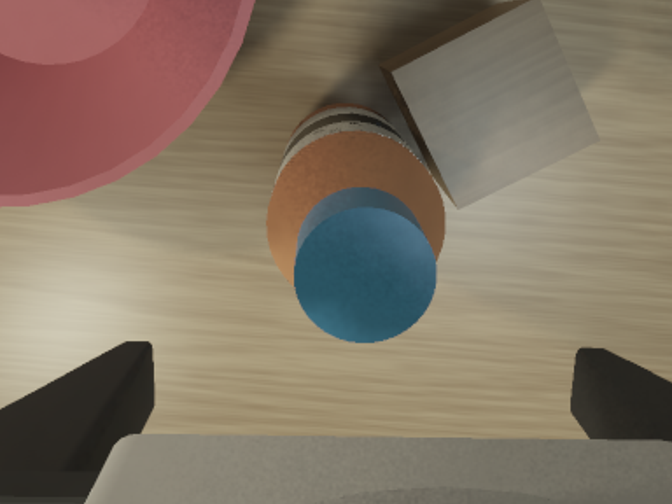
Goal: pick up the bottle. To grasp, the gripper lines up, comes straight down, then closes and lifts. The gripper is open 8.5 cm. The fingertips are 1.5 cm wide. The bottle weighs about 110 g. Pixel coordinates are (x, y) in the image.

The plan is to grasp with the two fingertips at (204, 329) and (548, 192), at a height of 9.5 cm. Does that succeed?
Yes
